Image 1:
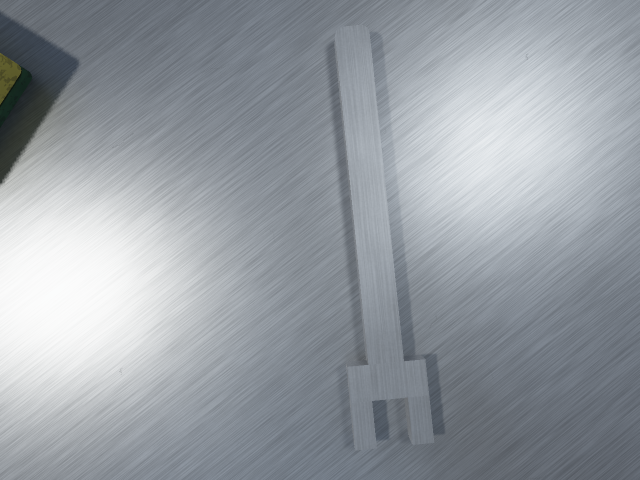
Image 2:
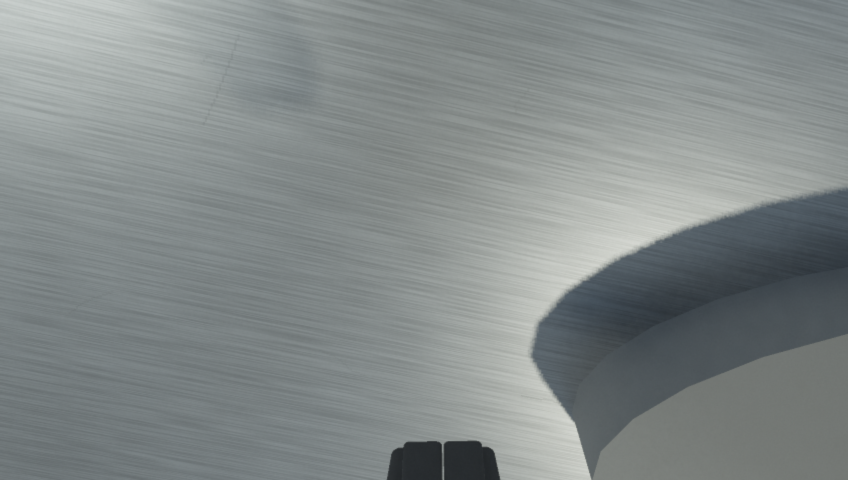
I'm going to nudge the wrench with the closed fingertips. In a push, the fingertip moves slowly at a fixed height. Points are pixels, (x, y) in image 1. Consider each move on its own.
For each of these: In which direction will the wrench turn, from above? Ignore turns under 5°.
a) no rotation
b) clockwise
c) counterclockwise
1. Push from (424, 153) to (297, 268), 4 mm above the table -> c
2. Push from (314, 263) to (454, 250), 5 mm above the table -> c
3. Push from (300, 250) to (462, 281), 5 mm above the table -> c
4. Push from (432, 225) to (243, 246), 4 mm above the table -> c
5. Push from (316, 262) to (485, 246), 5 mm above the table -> c
